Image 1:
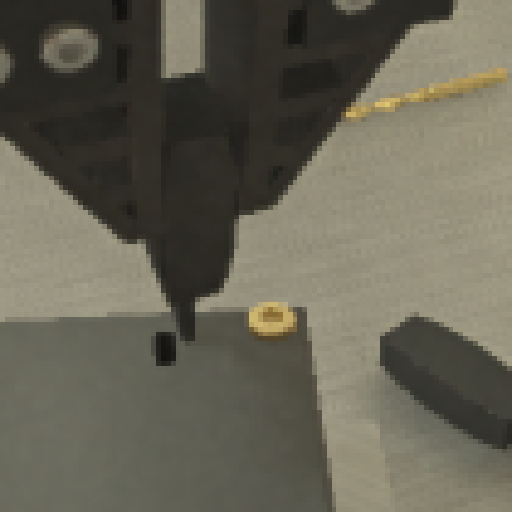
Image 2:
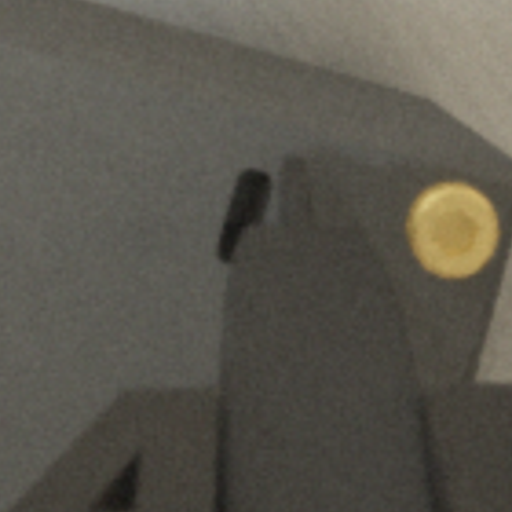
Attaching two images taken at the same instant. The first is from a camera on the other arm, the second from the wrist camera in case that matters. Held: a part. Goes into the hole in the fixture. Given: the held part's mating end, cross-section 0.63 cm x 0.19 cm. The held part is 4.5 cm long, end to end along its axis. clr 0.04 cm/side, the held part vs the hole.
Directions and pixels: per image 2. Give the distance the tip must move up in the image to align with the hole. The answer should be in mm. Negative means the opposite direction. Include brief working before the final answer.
Tip at (292, 192), hole at (244, 217)
Gap along the axis ≈ 1.5 mm
Pushed straight in, it lands at (291, 188)
Its miss has a component of 28.3 px up in the image
Scale that way ≈ 13.57 px/mm
Offset = 28.3 / 13.57 = 2.1 mm
Answer: -2.1
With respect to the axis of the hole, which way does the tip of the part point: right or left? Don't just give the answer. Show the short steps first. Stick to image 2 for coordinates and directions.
Tip at (292, 192)
30 mm back along its center line: (315, 486)
If it were straight, that would be at (347, 324)
The difference has a component of 28.9 px left
At about 19.92 px/mm, that's 28.9 / 19.92 = 1.5 mm
Its back end leans asin(1.5 / 30) = 3° that way, so its tip points right
Answer: right
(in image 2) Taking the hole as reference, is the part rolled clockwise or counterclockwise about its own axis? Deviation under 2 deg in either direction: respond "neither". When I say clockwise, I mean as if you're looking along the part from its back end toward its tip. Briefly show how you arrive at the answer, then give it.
Across its tip, its midline runs from (280, 192) to (305, 192)
Matched to the hole, that would run from (280, 189) to (305, 195)
So it's rolled about 16° counterclockwise
Answer: counterclockwise
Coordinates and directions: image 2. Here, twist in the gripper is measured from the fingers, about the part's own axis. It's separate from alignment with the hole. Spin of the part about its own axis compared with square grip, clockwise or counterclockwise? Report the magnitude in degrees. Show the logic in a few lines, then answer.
Across its tip, its midline runs from (280, 192) to (305, 192)
Square in the fingers, that would run from (280, 192) to (305, 192)
So it's rolled about 0°
Answer: 0 deg
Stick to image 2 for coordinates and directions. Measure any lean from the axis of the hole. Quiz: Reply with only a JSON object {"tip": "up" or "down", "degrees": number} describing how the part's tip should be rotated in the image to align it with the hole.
{"tip": "down", "degrees": 16}
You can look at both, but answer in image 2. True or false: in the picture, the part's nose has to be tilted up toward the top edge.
False
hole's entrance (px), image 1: (164, 348)
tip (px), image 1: (183, 325)
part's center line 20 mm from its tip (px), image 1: (183, 241)
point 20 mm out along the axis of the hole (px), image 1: (157, 234)
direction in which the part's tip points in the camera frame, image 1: [-0.10, 0.59, 0.80]
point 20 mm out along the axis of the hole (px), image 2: (262, 299)
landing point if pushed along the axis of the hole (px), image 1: (183, 333)
